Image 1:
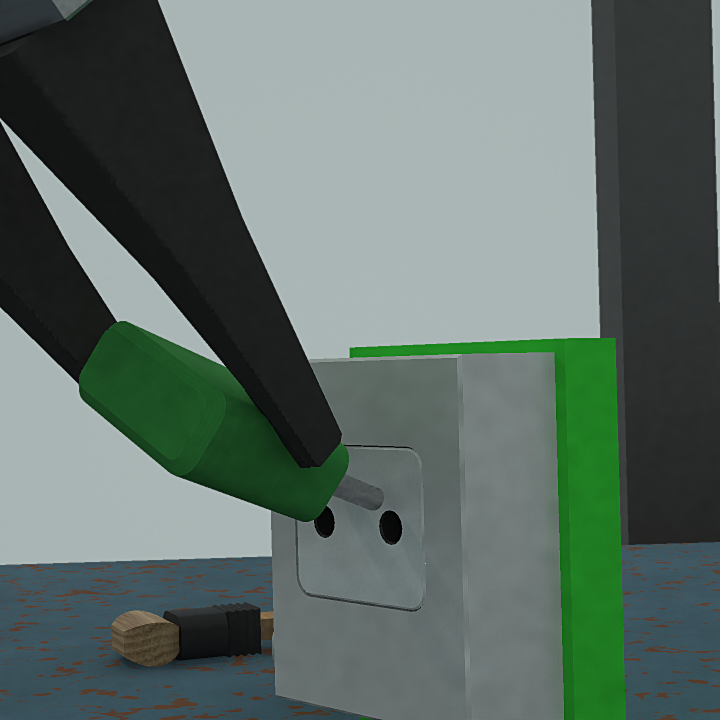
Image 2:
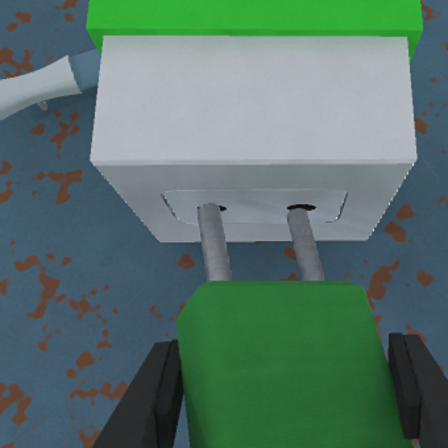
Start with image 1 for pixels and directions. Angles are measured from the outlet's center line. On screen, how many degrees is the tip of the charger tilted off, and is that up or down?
17°, down
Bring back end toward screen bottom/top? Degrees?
Toward screen bottom, 17°
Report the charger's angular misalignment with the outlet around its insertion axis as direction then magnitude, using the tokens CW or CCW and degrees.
CW 25
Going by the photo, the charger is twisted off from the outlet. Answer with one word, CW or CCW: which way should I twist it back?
CCW
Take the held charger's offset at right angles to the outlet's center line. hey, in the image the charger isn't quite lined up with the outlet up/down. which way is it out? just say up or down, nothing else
up
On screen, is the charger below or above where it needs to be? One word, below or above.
above
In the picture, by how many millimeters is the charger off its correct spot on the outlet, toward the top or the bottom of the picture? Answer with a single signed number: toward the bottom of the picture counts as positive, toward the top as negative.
-9.3 mm
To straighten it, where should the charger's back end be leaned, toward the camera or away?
It should be leaned away from the camera.
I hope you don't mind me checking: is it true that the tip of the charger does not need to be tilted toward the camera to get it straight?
No
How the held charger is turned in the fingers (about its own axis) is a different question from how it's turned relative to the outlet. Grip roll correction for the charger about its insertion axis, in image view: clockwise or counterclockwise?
counterclockwise
